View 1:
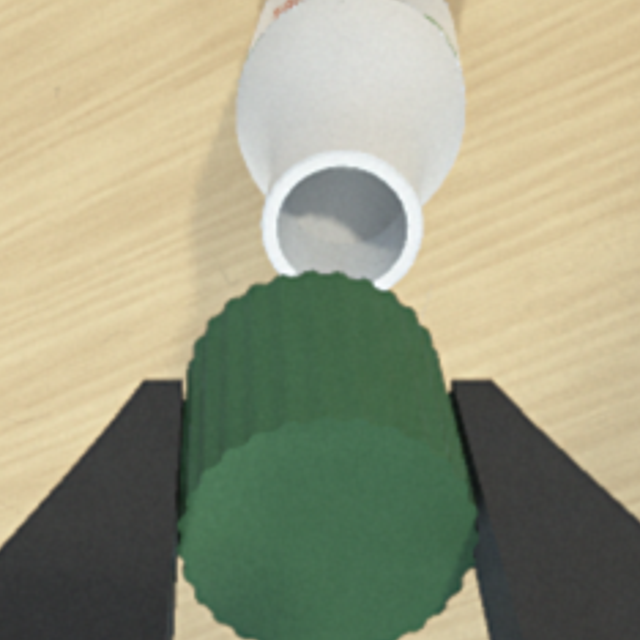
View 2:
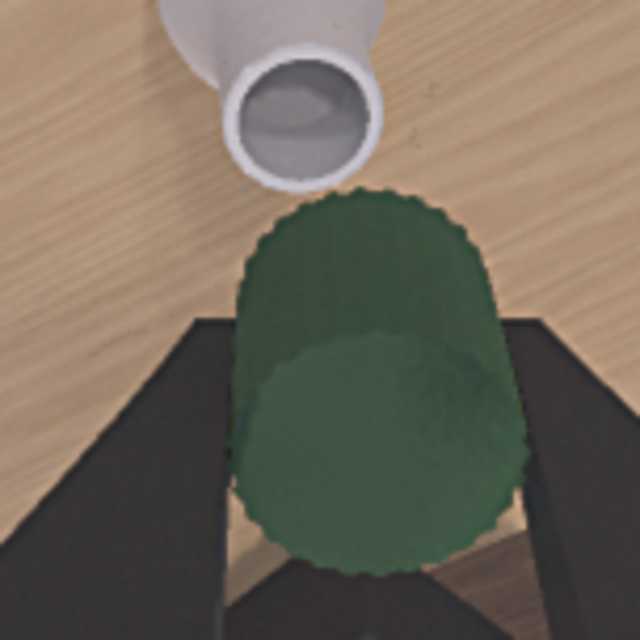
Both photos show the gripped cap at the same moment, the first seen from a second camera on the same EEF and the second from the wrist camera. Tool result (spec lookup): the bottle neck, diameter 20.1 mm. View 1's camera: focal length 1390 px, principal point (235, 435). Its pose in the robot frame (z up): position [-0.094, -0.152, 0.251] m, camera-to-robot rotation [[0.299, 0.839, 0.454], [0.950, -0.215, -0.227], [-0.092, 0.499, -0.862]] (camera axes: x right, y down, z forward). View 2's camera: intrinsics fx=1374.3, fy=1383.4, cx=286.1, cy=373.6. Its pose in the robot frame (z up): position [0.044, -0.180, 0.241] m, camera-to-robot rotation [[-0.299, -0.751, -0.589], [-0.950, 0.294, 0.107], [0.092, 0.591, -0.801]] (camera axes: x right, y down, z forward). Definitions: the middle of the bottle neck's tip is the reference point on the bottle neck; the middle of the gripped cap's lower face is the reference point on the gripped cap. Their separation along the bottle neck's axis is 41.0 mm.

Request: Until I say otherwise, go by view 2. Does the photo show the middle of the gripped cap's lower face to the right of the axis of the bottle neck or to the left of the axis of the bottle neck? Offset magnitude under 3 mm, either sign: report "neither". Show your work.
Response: Leading end at (363, 303), bottle neck at (303, 121)
Gap along the axis ≈ 41.0 mm
Pushed straight on, it lands at (317, 119)
Its miss has a component of 14.2 px to the right
Scale that way ≈ 8.12 px/mm
Offset = 14.2 / 8.12 = 1.7 mm
=> neither

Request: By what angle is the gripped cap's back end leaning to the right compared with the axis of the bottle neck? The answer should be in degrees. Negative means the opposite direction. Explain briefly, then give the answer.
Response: Leading end at (363, 303)
20 mm back along its center line: (374, 420)
If it were straight, that would be at (394, 429)
The difference has a component of 17.8 px to the left
At about 11.45 px/mm, that's 17.8 / 11.45 = 1.6 mm
Its back end leans asin(1.6 / 20) = 5° that way, so its leading end points to the right
=> -5

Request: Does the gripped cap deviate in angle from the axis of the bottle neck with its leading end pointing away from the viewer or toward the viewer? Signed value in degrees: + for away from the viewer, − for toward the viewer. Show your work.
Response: If it were straight, the gripped cap would be seen about 35° from end-on
It's seen about 30° from end-on
Its back end leans 35 - 30 = 5° toward the viewer, so its leading end points away from the viewer
=> 5

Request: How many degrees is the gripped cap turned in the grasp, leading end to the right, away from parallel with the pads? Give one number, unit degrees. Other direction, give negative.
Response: 0
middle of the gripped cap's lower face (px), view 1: (313, 384)
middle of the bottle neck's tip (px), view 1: (341, 229)
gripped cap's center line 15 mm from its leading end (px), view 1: (320, 470)
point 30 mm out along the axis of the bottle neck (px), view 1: (334, 334)
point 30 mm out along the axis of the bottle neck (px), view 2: (332, 248)
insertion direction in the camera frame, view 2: [-0.09, -0.59, 0.80]
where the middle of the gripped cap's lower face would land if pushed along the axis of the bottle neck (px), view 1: (327, 230)
